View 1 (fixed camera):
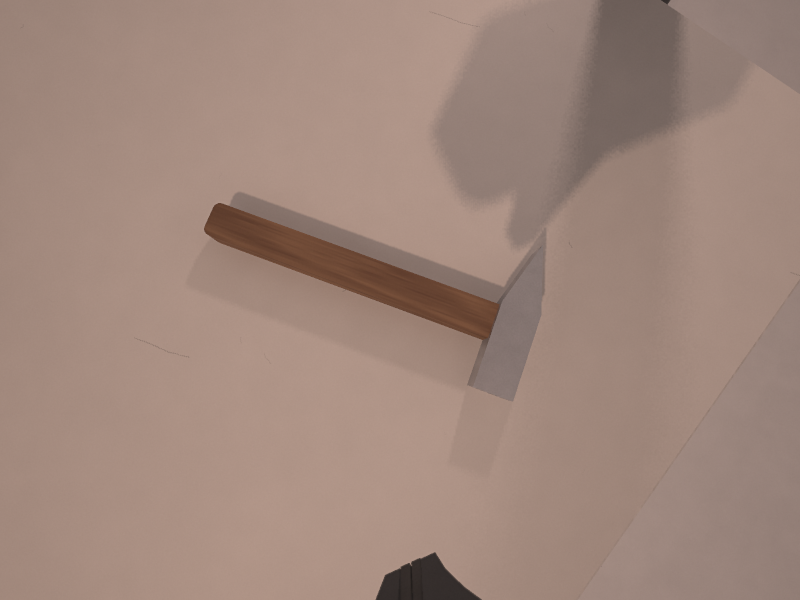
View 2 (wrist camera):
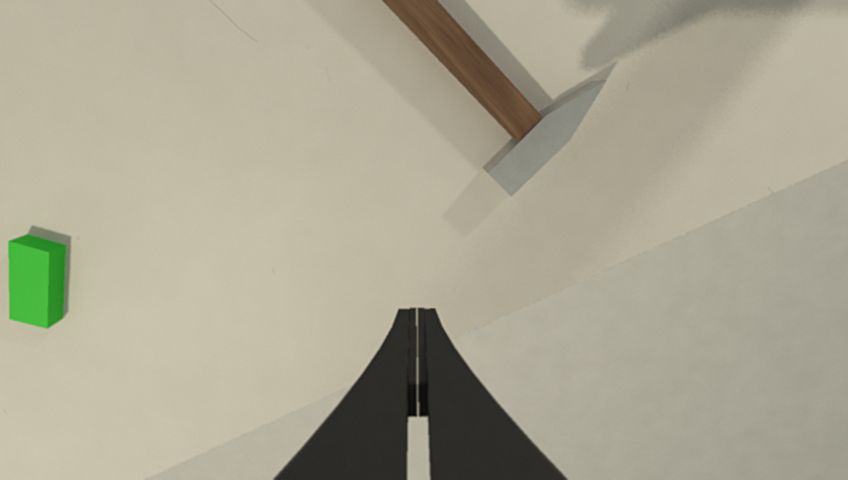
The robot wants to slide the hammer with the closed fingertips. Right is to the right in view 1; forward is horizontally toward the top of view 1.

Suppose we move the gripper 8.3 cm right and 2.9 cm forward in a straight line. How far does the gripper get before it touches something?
All the way
